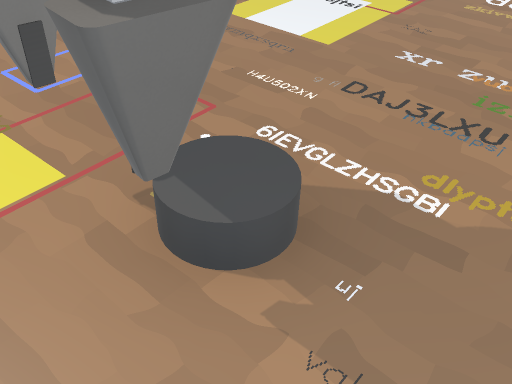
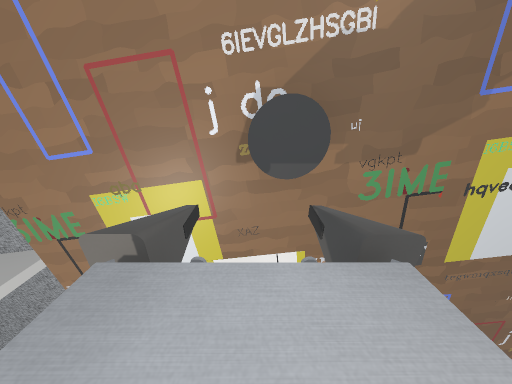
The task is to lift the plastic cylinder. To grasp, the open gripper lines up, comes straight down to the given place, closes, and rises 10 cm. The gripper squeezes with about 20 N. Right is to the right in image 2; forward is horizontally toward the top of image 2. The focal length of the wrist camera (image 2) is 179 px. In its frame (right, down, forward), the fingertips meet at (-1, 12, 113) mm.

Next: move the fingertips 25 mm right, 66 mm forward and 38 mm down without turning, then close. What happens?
A finger catches its edge, and pushes it aside.
